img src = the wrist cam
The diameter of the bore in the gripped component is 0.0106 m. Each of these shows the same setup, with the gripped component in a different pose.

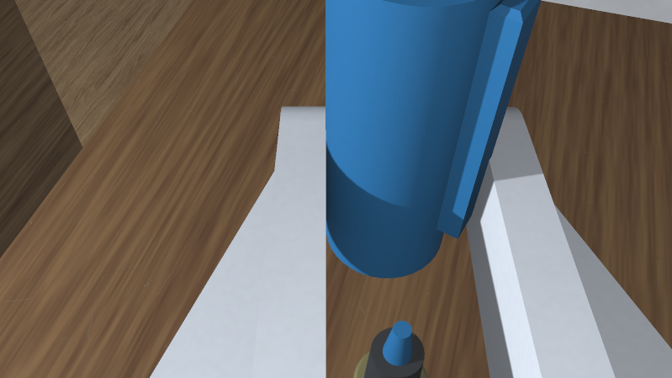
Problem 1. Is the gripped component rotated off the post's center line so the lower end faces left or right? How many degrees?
0.0°
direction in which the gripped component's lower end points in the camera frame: [-0.02, 0.61, 0.79]

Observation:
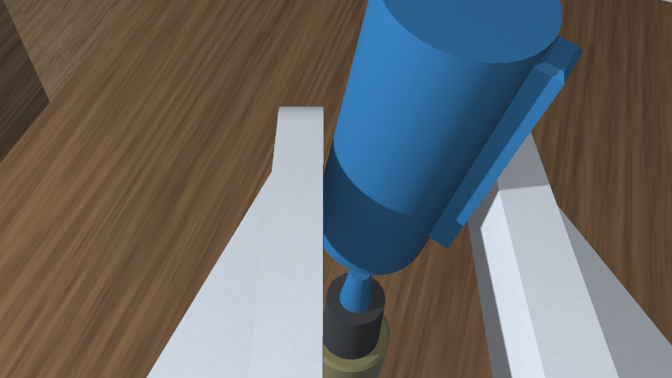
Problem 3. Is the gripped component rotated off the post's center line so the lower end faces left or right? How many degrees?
6.7° left
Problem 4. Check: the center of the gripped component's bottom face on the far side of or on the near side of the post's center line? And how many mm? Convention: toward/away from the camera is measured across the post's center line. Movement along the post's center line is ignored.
0.1 mm to the near side
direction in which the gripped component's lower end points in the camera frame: [-0.16, 0.50, 0.85]

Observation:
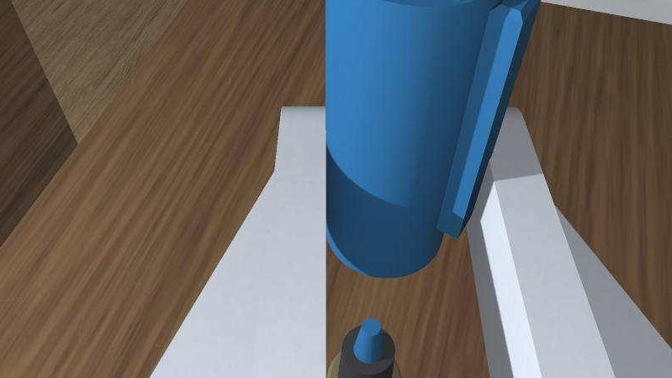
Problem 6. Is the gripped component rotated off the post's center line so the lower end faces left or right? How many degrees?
0.0°
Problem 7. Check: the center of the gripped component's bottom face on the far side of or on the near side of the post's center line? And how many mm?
0.0 mm
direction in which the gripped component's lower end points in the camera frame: [-0.02, 0.61, 0.79]
